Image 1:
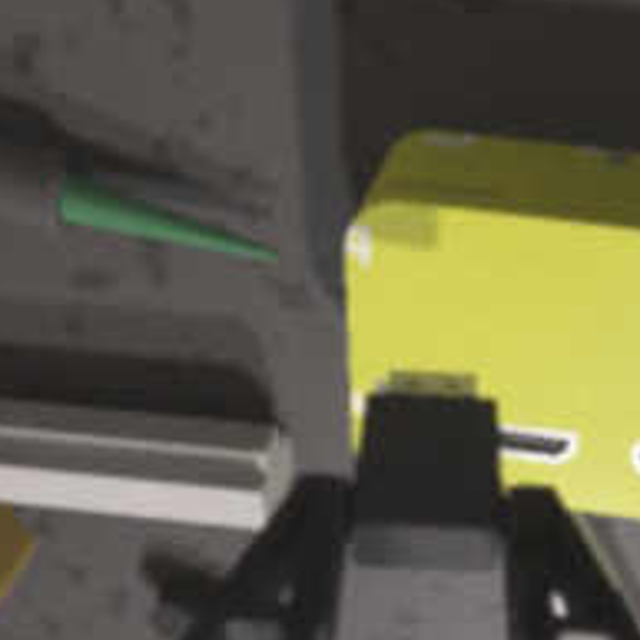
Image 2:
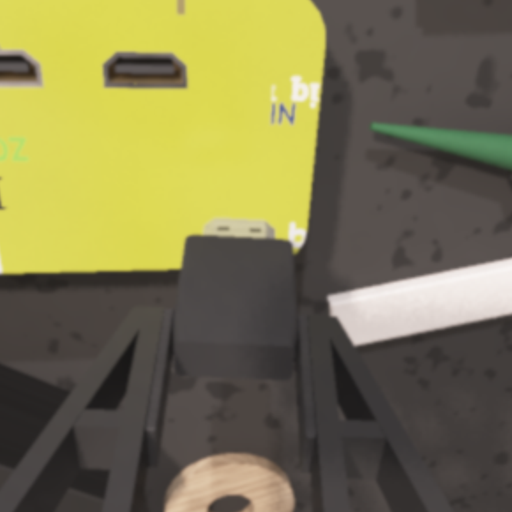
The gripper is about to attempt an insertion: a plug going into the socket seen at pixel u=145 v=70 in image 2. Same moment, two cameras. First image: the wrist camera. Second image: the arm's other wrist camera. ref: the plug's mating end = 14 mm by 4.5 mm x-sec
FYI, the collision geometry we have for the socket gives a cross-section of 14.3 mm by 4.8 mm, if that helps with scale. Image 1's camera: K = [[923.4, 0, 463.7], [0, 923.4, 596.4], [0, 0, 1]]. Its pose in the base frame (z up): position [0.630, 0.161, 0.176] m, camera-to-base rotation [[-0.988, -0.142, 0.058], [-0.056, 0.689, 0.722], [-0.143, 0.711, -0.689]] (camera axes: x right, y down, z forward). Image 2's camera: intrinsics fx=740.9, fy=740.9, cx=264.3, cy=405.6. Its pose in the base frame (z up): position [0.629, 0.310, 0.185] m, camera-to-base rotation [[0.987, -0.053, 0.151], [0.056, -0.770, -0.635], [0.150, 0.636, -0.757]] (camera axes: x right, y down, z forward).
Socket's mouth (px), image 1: (532, 444)
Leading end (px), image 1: (432, 383)
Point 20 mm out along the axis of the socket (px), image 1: (521, 511)
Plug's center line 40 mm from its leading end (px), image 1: (425, 544)
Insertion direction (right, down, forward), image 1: [0.14, -0.71, 0.69]
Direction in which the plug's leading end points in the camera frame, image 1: [0.00, -0.68, 0.73]
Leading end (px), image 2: (239, 228)
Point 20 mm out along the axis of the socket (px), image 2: (148, 104)
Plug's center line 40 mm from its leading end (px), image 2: (234, 357)
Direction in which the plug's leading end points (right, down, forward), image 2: [0.00, -0.68, 0.73]
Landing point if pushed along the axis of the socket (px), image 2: (228, 187)
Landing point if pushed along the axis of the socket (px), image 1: (451, 320)
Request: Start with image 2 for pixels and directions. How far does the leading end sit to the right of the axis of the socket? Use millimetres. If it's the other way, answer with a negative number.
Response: 11.9
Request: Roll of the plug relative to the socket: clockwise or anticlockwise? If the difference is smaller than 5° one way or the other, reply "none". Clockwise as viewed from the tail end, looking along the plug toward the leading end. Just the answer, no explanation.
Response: none
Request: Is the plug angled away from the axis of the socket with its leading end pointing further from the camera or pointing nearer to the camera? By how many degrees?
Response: Nearer, 2°
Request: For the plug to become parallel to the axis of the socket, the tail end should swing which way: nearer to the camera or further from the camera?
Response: Nearer
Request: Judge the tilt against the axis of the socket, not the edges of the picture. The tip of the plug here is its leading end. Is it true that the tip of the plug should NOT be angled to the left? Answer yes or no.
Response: no
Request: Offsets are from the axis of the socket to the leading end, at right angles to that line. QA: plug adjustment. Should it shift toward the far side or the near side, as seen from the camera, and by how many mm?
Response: Near side, 26.5 mm
